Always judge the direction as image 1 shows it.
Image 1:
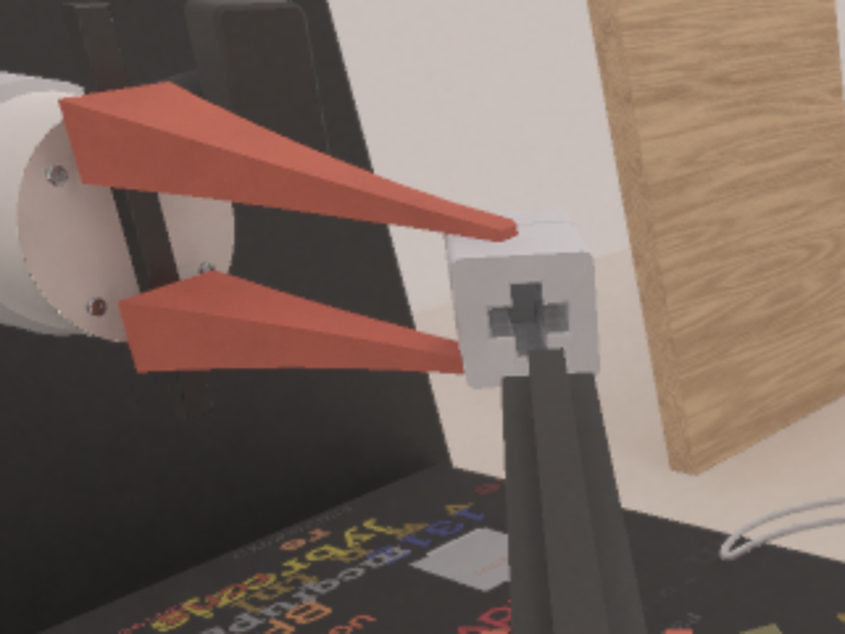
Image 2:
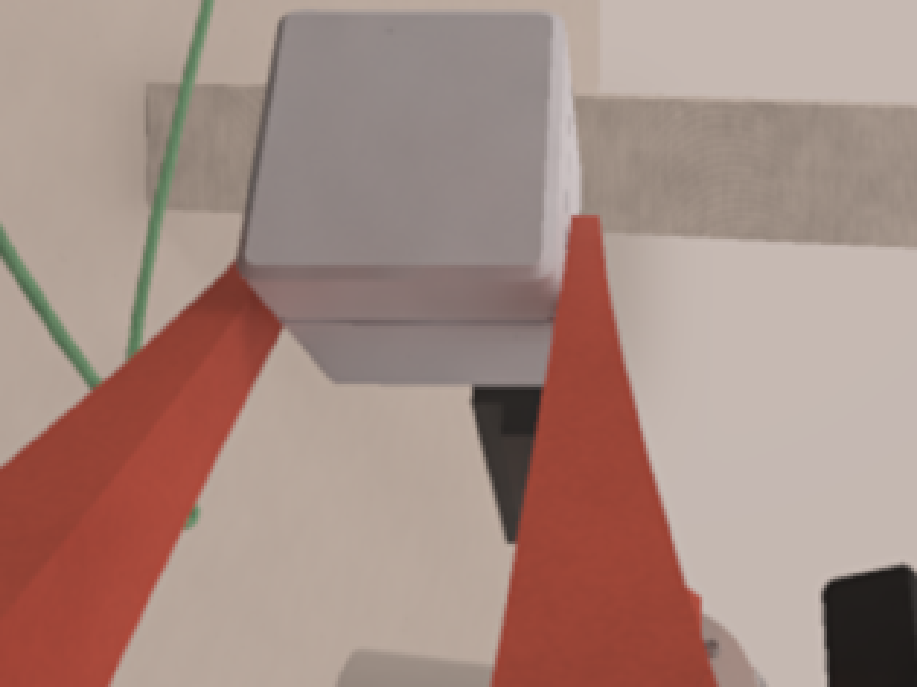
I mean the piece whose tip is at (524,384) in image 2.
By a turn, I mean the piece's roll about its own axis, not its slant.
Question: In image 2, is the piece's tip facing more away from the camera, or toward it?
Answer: toward
